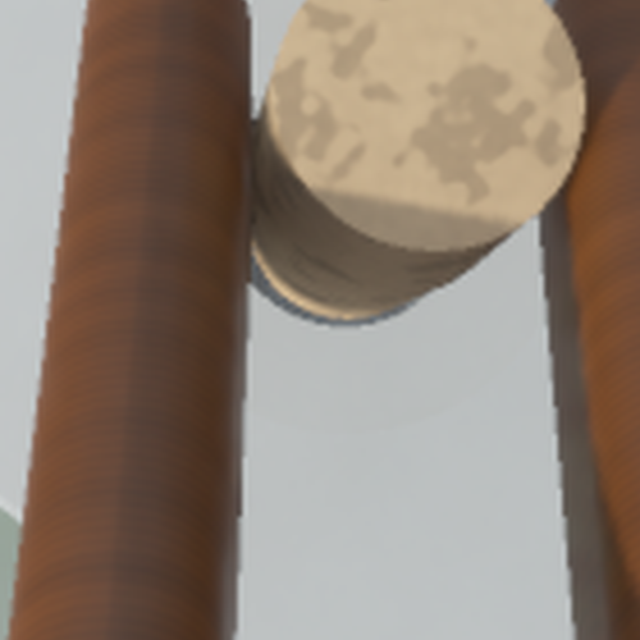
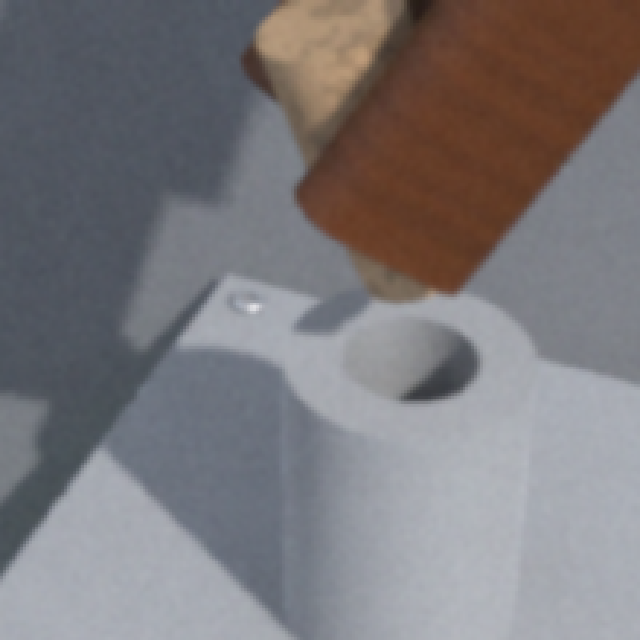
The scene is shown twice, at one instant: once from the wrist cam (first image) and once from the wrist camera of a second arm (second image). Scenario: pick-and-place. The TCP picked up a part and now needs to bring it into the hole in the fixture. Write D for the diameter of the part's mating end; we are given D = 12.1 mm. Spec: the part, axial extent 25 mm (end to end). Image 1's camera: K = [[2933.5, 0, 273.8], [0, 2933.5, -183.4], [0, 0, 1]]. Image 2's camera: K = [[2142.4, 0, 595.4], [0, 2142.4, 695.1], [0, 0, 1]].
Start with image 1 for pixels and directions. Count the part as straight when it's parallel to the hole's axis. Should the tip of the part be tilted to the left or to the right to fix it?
The tip should be tilted to the right.
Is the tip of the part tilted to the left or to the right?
The tip is tilted to the left.
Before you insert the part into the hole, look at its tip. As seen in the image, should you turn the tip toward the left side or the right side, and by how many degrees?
The right side, 8 degrees
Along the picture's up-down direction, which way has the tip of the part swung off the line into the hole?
Downward
